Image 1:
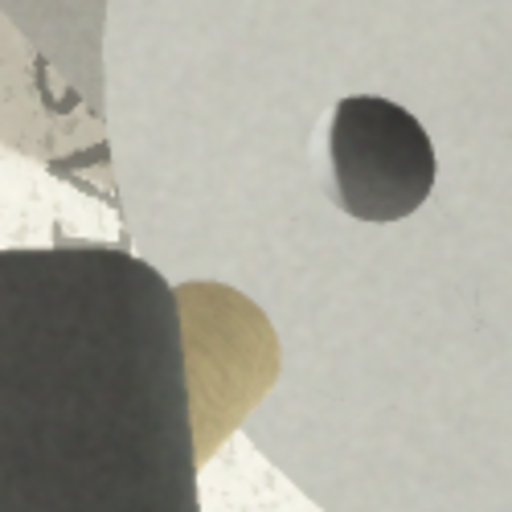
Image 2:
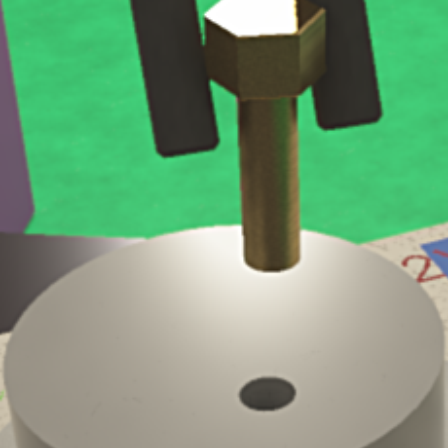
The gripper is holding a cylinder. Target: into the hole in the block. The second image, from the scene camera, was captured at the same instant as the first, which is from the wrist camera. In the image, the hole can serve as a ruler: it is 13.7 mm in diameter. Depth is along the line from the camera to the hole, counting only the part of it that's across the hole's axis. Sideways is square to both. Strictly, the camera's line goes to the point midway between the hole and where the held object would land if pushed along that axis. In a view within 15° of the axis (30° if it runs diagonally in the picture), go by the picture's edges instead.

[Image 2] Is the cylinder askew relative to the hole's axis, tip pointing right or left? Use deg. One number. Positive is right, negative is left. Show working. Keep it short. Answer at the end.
Tip at [272, 257]
50 mm back along its center line: [265, 54]
If it were straight, that would be at [258, 55]
The difference has a component of 7.1 px right
At about 4.78 px/mm, that's 7.1 / 4.78 = 1.5 mm
Its rear end leans asin(1.5 / 50) = 2° that way, so its tip points left
Answer: -2
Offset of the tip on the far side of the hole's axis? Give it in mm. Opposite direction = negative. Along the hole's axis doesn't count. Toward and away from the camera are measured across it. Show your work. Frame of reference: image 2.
Image 2: tip at [272, 257], hole at [267, 393]
Image 1: tip at [214, 345], hole at [371, 159]
Let g be the gap along the axis, d the offset away from image 2's camera, and s the offset to the right in image 2
s ≈ 3.3 mm
In image 2 it looks 30.7 mm out along the axis: 0.8 g + 0.6 d = 30.7
In image 1 it looks 2.1 mm across the axis (down is positive): 0.9 d + 0.43 s = 2.1
Solving: g = 37.8 mm, d = 0.8 mm
Answer: 0.8
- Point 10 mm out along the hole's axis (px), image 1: [333, 196]
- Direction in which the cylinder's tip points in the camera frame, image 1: [0.47, -0.50, 0.72]
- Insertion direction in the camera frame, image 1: [0.47, -0.48, 0.74]
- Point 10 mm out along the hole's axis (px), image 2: [264, 360]
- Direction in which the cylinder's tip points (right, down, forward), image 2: [0.02, 0.82, 0.57]
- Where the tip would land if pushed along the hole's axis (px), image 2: [281, 391]
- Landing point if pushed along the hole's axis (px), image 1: [369, 190]
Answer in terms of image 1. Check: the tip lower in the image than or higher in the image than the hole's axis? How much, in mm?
2.1 mm lower
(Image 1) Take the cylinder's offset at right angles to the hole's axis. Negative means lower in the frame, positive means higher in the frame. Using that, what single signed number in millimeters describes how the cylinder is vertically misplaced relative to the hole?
-2.1 mm
